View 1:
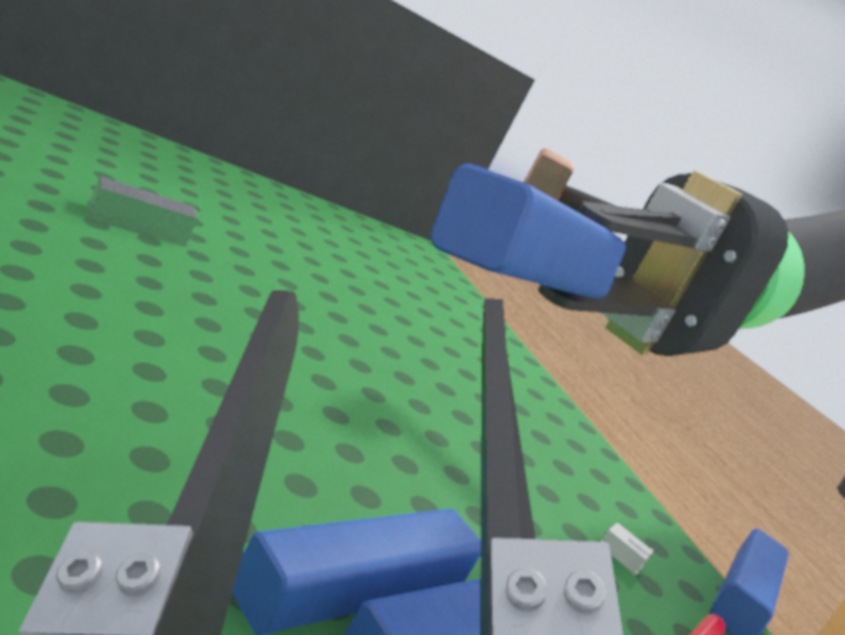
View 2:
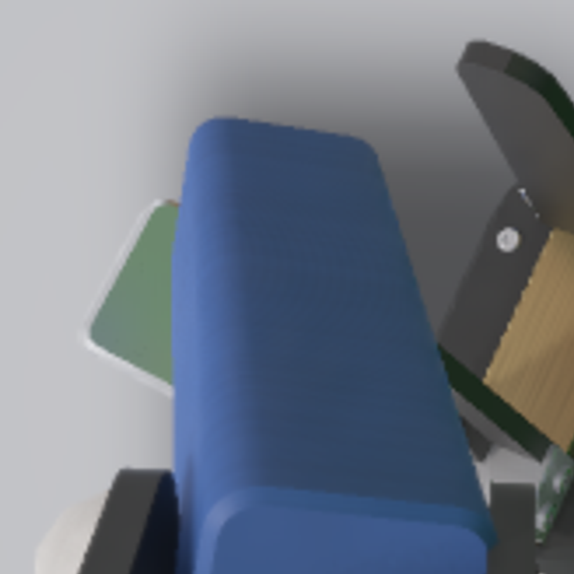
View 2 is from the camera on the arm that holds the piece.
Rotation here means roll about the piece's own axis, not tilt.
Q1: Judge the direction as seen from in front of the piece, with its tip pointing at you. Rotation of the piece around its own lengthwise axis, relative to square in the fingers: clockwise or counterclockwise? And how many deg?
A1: counterclockwise, 10°
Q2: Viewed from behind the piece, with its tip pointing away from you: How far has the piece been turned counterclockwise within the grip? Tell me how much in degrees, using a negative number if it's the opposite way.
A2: -10
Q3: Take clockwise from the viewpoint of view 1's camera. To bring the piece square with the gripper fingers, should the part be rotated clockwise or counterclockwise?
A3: clockwise
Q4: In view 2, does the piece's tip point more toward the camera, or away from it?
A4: away
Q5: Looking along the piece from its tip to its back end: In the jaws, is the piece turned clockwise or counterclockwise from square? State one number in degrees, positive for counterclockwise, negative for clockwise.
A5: 10
